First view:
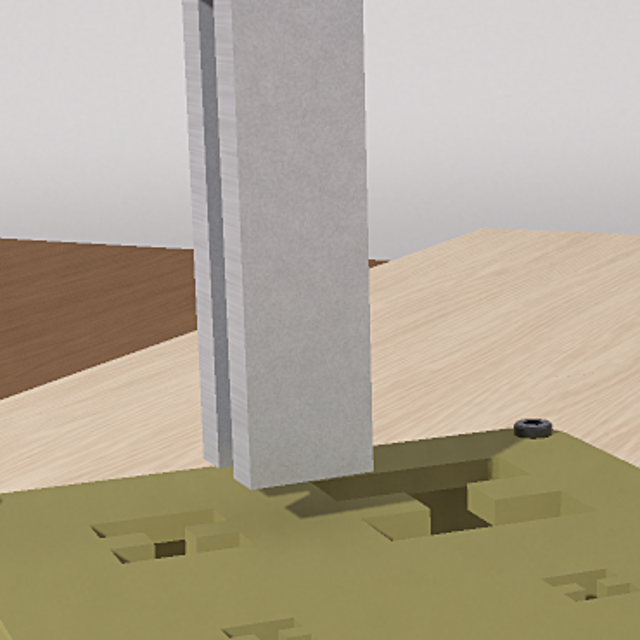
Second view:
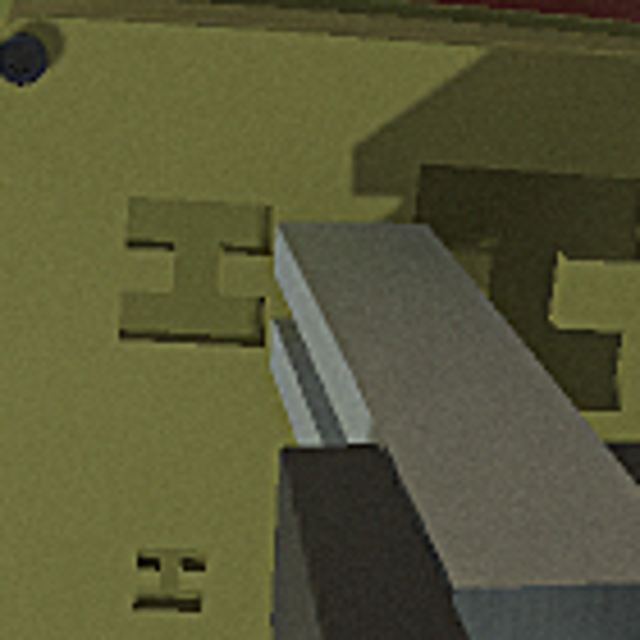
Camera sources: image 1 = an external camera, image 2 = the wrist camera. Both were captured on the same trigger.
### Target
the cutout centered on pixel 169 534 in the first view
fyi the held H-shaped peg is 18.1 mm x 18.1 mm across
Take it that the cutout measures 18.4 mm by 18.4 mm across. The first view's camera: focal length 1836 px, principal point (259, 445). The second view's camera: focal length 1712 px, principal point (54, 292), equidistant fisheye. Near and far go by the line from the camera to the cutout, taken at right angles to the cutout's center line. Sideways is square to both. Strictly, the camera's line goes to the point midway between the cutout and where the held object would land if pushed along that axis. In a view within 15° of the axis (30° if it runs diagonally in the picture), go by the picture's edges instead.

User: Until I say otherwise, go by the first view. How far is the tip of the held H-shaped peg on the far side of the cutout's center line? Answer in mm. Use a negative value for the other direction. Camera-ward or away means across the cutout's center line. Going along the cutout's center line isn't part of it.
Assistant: 5.6

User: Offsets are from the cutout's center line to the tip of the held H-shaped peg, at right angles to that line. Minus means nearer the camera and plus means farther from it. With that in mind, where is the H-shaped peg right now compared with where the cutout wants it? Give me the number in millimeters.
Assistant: +5.6 mm

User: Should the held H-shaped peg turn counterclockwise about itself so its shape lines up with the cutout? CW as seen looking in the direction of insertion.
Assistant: no
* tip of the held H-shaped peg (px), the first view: (286, 464)
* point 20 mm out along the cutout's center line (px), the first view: (162, 393)
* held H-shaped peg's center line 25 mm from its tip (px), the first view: (280, 288)
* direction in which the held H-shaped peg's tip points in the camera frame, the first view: [0.04, 0.96, 0.26]
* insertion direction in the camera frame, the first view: [0.04, 0.96, 0.26]
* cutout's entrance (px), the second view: (197, 273)
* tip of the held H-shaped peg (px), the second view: (347, 295)
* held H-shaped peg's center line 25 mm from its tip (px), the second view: (385, 363)
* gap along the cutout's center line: 7.7 mm
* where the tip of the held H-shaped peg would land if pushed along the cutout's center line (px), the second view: (337, 277)
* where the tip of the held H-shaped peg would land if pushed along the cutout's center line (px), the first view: (288, 517)

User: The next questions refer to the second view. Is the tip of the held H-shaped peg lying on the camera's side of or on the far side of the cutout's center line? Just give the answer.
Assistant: far side

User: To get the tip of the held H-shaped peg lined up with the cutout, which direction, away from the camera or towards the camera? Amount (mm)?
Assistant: 7.8 mm towards

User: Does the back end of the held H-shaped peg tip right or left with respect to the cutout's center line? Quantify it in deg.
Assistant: 0°

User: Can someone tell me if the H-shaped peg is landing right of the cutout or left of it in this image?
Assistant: It's landing right of it.

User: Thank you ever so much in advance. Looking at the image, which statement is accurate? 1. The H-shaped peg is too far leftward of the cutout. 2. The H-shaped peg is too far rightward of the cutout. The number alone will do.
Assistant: 2
